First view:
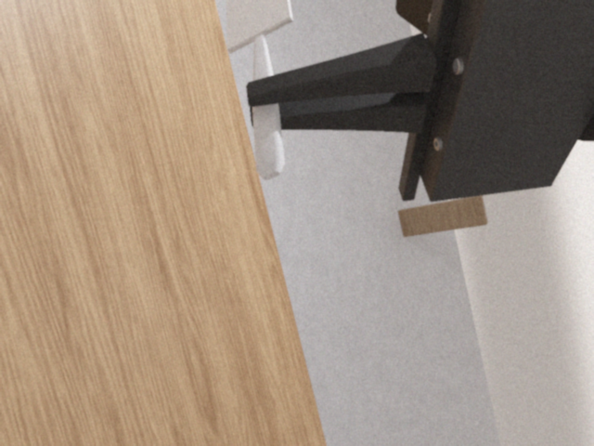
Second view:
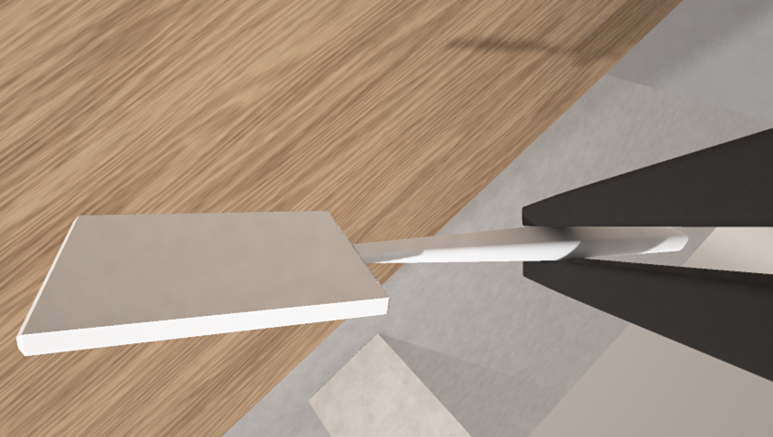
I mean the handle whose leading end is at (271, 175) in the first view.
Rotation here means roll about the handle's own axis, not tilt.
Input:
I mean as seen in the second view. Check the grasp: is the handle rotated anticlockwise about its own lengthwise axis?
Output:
no
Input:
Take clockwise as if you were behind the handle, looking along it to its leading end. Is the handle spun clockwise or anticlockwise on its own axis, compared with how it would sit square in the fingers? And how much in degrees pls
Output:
24° clockwise
